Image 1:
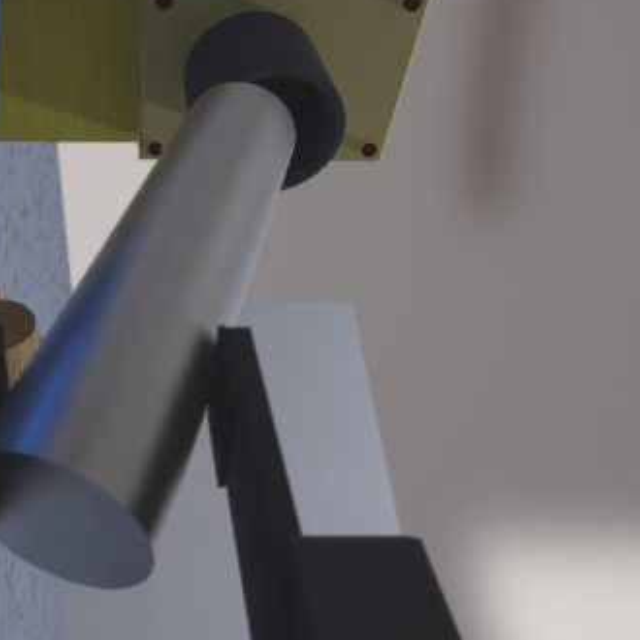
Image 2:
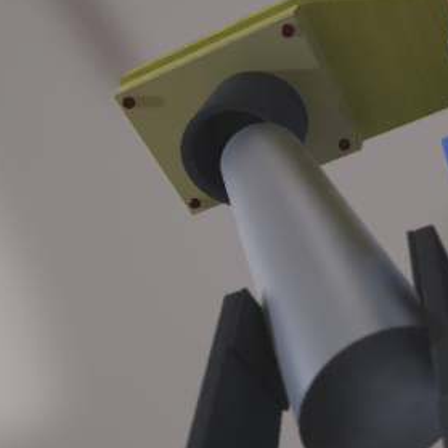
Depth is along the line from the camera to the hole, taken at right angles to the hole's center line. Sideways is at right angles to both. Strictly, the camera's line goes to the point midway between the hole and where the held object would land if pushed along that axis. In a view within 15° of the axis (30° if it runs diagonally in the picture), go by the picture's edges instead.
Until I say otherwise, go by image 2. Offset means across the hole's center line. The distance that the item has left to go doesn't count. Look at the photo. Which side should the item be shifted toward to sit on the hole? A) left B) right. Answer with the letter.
A
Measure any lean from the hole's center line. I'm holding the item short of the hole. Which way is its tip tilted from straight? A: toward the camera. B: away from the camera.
B
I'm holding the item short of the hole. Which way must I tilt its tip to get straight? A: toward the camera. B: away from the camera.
A
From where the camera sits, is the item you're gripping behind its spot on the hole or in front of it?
In front
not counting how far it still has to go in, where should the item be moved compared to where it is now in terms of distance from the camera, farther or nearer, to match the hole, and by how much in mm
farther, 4.9 mm
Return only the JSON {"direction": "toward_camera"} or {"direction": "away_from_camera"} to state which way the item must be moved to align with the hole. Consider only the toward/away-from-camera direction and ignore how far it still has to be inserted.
{"direction": "away_from_camera"}
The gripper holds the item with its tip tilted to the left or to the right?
The tip is tilted to the left.
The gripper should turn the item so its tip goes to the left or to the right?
So the tip goes to the right.
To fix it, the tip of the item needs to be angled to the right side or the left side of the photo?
It needs to be angled to the right side.
